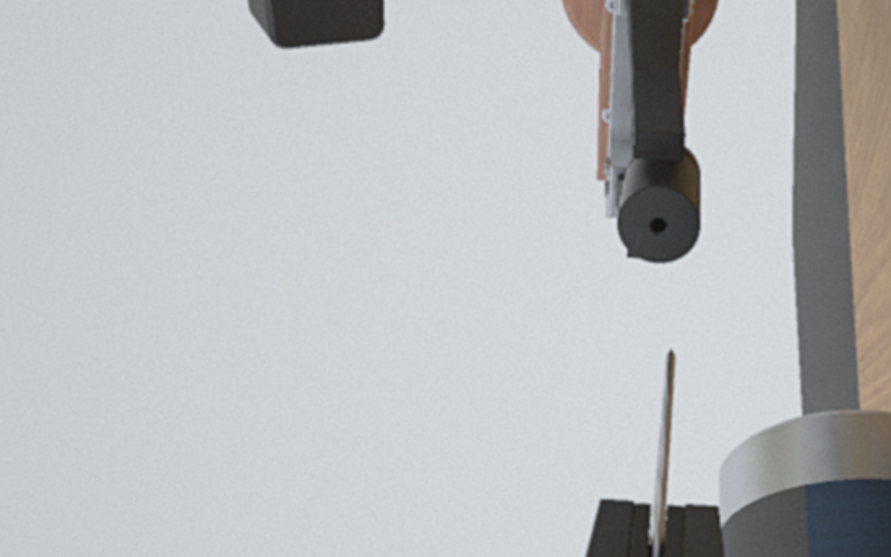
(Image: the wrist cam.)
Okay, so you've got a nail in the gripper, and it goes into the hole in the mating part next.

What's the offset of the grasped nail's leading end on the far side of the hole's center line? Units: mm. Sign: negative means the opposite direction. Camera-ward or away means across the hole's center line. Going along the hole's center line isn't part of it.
13
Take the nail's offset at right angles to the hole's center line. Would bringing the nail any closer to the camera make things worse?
No
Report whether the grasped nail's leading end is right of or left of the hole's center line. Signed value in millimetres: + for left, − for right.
-4
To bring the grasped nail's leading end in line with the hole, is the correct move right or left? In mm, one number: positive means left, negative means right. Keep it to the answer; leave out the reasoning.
4
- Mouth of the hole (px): [658, 226]
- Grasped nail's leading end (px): [671, 348]
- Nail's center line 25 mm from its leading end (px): [666, 420]
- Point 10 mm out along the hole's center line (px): [656, 245]
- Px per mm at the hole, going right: 4.6
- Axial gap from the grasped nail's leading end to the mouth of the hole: 30 mm
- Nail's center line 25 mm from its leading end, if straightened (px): [667, 420]
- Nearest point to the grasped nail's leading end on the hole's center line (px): [652, 289]
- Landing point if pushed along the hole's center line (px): [675, 280]
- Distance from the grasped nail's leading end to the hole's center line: 13 mm
